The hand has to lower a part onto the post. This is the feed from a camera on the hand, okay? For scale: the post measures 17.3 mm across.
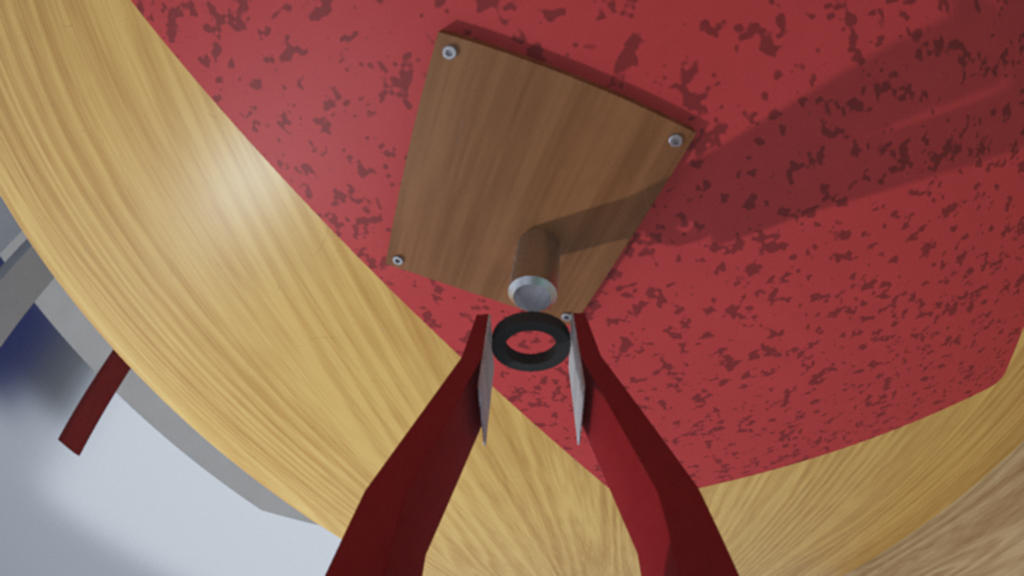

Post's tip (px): (532, 298)
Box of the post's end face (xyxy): [513, 284, 551, 311]
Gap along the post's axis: 0.0100 m
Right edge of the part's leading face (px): (569, 339)
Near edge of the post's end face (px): (533, 284)
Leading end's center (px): (531, 337)
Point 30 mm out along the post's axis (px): (522, 368)
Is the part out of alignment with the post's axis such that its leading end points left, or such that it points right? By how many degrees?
6° left
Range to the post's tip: 15.7 cm
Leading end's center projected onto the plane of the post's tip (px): (533, 316)
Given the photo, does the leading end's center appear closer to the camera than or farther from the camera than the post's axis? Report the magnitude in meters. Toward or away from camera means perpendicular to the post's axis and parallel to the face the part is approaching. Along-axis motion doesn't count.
0.0090 m farther
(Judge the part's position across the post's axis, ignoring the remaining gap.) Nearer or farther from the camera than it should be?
farther
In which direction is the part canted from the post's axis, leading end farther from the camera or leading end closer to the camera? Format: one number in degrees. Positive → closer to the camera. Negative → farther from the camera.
-1
